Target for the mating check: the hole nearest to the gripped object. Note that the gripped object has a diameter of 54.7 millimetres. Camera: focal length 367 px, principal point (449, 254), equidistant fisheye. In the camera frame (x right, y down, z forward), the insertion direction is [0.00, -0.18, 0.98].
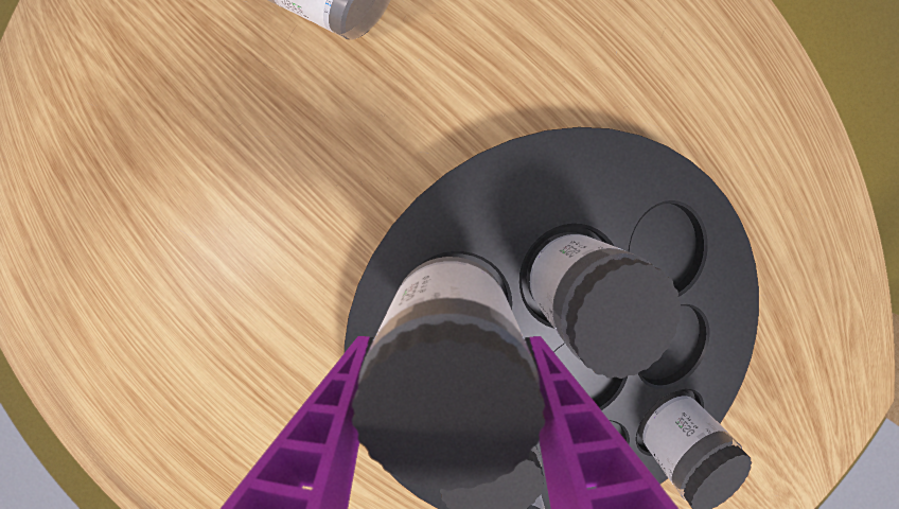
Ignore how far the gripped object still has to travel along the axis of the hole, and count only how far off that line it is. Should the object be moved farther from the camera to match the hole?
Yes
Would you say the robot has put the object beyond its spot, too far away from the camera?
No
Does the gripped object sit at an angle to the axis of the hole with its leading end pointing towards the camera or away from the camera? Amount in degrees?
towards, 1 degree
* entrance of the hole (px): (456, 306)
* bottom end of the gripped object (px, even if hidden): (450, 310)
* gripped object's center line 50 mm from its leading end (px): (449, 356)
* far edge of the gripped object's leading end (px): (452, 355)
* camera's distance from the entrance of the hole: 22.2 cm
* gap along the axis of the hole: 39.0 mm
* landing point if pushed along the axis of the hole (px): (450, 288)
